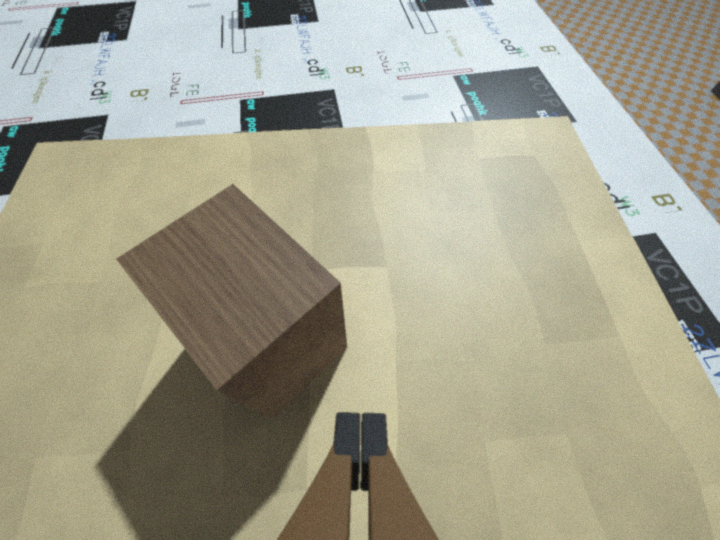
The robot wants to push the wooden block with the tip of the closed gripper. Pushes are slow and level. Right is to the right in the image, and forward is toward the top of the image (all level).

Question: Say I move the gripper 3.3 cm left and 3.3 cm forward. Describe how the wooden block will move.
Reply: It slides along with almost no turn.

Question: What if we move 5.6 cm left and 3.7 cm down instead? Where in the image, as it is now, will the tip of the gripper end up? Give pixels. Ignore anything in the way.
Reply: [231, 435]

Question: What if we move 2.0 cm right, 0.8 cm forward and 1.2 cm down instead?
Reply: [413, 406]

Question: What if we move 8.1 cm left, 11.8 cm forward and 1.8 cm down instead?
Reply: [213, 196]
